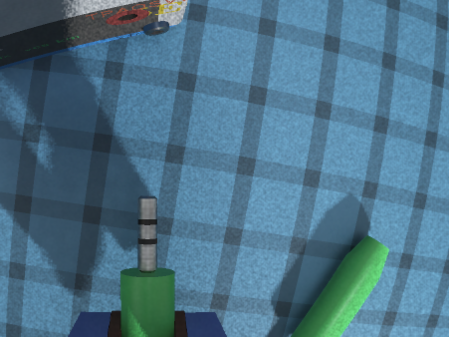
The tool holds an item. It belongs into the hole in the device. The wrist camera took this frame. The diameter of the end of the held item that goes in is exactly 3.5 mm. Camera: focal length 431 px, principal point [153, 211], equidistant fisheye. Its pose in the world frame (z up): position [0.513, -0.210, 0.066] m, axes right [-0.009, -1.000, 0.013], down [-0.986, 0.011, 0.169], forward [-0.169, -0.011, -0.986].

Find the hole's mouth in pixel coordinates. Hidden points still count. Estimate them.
[127, 17]
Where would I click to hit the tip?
[147, 195]
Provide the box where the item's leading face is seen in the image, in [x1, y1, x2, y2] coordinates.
[140, 195, 154, 195]
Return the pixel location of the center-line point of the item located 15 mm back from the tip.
[147, 277]
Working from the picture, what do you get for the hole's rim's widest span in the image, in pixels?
20
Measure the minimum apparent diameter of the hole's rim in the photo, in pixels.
5
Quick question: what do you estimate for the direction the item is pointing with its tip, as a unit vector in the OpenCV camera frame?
[0.00, -1.00, -0.05]
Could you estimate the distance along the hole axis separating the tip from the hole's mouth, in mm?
32.9
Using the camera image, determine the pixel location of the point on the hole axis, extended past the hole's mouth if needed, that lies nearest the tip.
[164, 191]
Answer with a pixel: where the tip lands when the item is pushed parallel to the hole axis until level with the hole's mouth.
[110, 20]
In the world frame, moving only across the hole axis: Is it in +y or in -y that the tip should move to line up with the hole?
-y
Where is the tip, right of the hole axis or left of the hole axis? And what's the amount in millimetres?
3.2 mm left
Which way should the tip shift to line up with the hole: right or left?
Right
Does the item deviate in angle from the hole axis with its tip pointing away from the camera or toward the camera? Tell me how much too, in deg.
7 degrees away
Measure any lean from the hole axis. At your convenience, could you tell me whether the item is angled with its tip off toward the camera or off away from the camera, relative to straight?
Away
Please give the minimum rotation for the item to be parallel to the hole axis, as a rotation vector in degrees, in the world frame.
[1, -7, 12]
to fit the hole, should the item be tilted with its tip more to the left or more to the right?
left
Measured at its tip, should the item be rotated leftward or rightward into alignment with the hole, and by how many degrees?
Leftward, 12°
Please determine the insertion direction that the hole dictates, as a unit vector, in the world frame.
[0.98, 0.20, 0.00]
